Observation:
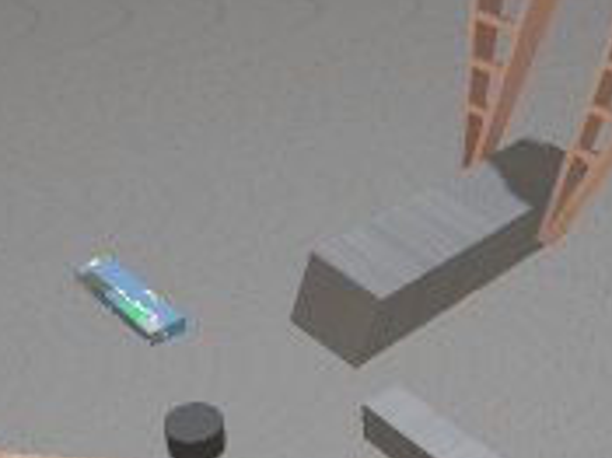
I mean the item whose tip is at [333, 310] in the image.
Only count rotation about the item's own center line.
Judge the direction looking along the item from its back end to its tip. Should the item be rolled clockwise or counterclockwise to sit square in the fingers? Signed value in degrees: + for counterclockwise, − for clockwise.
-10
